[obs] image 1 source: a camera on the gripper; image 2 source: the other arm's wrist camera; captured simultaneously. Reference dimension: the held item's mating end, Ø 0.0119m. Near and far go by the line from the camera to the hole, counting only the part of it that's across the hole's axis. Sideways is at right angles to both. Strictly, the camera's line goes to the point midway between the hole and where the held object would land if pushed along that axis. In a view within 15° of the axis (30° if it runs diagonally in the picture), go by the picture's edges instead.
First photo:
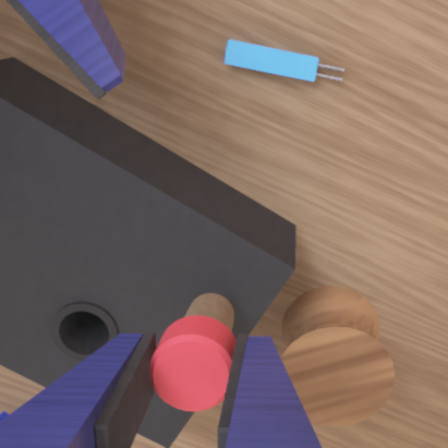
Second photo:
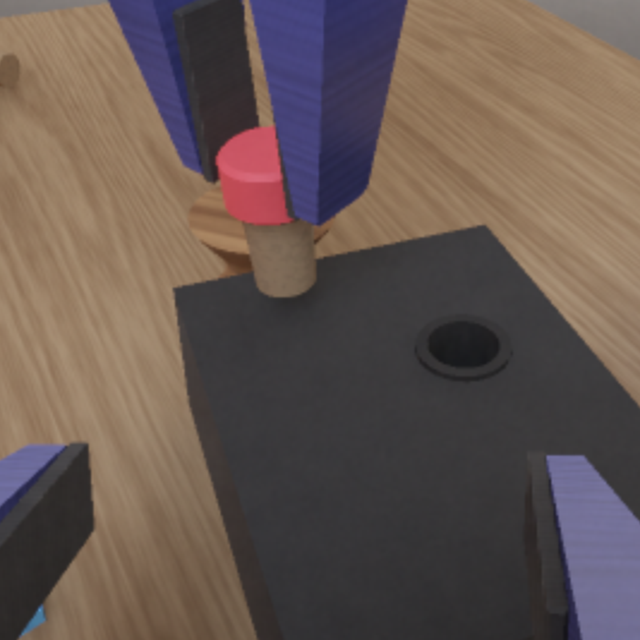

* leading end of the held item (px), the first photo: (211, 314)
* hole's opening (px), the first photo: (84, 333)
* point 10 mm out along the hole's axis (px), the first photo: (69, 356)
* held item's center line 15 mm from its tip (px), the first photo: (201, 345)
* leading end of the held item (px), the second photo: (286, 277)
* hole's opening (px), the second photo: (463, 344)
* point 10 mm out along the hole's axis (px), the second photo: (466, 297)
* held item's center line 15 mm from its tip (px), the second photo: (276, 210)
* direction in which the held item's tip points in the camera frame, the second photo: [0.00, 0.81, 0.58]
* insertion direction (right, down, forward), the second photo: [-0.05, 0.85, 0.52]
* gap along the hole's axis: 4.6 mm
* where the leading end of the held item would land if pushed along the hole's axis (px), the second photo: (287, 298)
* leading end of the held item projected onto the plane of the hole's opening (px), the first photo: (214, 304)

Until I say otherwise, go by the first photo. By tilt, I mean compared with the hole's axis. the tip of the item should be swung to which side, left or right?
left

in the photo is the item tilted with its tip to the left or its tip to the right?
right

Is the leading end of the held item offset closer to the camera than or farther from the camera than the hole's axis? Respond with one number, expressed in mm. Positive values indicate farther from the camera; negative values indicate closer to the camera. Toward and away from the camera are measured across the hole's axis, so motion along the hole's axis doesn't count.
-21.9

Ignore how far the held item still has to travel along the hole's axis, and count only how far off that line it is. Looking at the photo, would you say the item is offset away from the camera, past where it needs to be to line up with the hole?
No

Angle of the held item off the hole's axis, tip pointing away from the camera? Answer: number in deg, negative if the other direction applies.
5

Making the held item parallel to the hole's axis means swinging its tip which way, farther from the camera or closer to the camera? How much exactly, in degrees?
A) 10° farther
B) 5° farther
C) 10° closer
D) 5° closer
D

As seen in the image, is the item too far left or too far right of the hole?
Too far right
